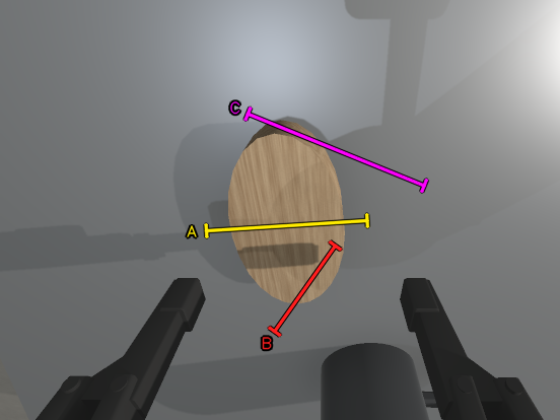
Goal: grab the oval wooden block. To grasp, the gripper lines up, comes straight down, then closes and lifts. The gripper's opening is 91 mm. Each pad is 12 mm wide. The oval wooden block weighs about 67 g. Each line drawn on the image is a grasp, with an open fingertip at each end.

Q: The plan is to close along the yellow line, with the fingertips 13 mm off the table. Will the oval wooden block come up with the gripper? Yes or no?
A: Yes
